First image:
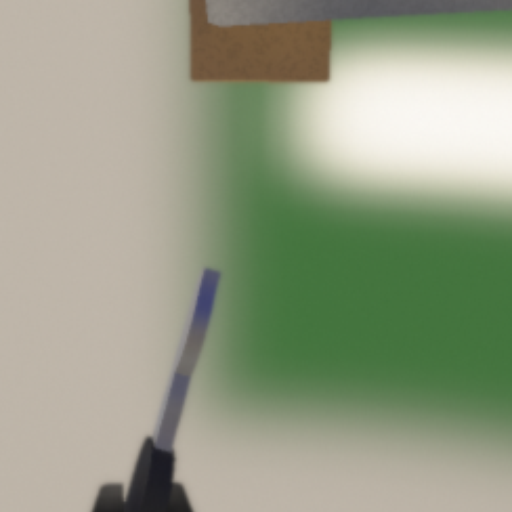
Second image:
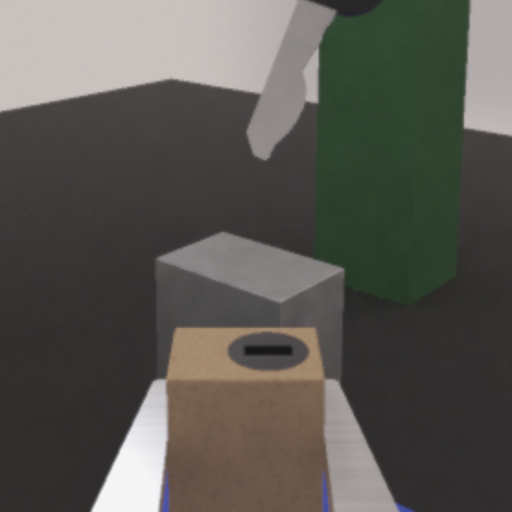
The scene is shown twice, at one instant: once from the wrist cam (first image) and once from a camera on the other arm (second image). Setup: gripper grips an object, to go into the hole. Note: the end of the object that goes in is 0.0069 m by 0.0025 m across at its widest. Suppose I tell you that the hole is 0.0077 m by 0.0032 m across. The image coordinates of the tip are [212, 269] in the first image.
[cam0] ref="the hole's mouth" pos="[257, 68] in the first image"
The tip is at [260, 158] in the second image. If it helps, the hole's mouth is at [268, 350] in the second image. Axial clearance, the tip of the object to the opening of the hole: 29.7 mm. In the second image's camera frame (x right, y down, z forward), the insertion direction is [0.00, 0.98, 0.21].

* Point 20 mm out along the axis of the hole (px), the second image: [268, 230]
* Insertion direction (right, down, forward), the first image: [-0.02, -0.96, -0.29]
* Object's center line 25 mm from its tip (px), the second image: [317, 11]
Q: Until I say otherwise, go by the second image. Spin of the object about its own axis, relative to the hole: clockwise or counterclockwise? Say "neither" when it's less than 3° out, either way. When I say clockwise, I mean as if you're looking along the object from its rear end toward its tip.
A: Clockwise
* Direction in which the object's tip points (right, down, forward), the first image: [0.28, -0.96, 0.05]
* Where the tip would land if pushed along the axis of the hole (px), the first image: [212, 66]
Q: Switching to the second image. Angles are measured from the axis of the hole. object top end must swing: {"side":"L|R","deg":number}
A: {"side":"L","deg":21}
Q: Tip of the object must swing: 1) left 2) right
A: 2
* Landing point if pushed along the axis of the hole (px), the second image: [259, 333]
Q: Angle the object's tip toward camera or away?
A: away
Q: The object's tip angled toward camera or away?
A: toward
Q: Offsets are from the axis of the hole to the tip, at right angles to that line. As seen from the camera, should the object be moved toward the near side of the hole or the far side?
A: near
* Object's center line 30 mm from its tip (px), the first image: [153, 472]
